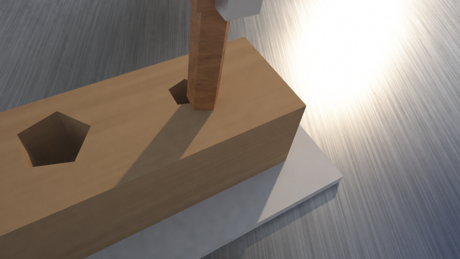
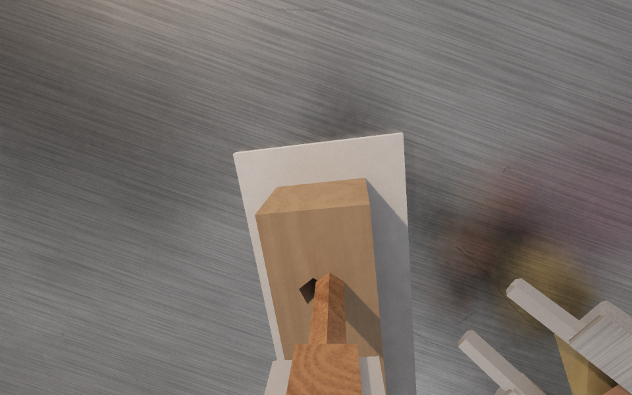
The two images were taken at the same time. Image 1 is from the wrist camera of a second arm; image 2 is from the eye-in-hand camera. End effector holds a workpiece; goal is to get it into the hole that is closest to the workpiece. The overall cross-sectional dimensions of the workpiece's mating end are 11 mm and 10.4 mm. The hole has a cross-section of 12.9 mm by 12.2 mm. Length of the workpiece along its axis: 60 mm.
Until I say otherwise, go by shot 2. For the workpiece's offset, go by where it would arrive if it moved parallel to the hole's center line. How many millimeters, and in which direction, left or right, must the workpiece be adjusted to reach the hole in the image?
5.4 mm, left
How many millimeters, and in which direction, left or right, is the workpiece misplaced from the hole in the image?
5.4 mm, right
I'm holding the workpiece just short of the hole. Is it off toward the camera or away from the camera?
It's off toward the camera.
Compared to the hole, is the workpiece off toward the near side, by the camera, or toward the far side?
Toward the near side, 4.5 mm.
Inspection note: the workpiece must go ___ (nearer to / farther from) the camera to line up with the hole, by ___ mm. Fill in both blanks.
Farther from, 4.5 mm
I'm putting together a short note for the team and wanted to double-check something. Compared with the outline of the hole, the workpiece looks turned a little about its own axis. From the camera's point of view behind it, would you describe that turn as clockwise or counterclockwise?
Clockwise
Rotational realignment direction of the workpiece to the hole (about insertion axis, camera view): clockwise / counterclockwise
counterclockwise
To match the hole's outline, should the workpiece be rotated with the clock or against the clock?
against
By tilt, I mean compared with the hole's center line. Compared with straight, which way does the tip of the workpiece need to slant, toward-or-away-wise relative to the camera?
Toward the camera
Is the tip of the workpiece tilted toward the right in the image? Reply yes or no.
no
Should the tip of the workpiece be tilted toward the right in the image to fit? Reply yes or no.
yes
